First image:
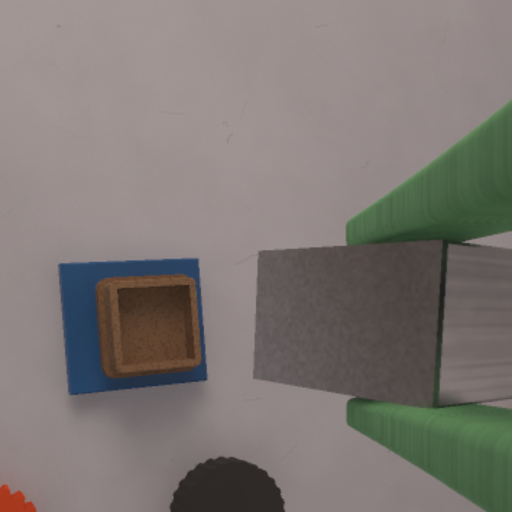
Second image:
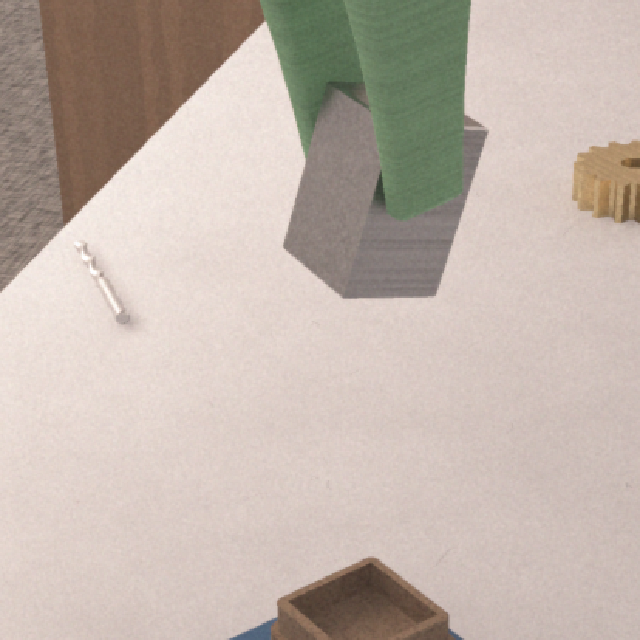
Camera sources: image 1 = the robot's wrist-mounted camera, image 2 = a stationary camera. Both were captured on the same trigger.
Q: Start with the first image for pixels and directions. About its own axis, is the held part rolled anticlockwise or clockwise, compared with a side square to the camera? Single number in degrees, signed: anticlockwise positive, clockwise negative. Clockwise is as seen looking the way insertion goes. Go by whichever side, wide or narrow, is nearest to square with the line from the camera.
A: 1.8
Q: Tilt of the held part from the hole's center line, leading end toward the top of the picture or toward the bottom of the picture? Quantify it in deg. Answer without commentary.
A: up, 6.0 deg
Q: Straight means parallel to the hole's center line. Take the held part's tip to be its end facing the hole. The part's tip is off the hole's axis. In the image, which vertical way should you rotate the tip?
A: Down
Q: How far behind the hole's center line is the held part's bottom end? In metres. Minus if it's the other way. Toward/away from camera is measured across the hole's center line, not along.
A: 0.000
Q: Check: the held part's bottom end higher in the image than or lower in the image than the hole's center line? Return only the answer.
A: lower
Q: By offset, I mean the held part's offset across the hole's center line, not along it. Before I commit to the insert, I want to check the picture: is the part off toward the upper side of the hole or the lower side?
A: It's off toward the lower side in the picture.
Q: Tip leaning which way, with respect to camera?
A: Toward the camera.
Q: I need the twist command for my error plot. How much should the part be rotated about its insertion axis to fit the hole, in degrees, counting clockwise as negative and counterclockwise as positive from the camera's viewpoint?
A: 4.1°
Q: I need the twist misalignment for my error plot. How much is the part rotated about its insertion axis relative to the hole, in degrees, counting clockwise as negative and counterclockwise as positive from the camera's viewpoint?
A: -4.1°
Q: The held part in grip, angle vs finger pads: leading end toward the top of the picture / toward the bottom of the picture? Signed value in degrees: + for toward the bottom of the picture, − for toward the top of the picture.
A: -4.1
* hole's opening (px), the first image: (156,324)
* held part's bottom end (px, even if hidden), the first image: (297,315)
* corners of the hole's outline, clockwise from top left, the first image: (117,288), (189,284), (195,359), (123,366)
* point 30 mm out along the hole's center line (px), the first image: (188,321)
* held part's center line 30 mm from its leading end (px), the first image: (431,322)
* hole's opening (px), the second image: (362,607)
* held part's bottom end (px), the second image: (357,273)
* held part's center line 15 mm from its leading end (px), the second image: (376,210)
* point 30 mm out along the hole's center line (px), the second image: (360,507)
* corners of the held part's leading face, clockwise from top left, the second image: (285,250), (371,250), (431,297), (343,299)
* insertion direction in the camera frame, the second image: [0.08, 0.87, 0.49]
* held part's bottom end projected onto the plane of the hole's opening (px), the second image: (363,609)
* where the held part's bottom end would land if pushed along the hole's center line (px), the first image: (156,327)
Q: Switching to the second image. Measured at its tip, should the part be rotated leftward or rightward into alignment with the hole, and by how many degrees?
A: Rightward, 16.1°
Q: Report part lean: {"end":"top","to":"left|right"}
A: {"end":"top","to":"right"}
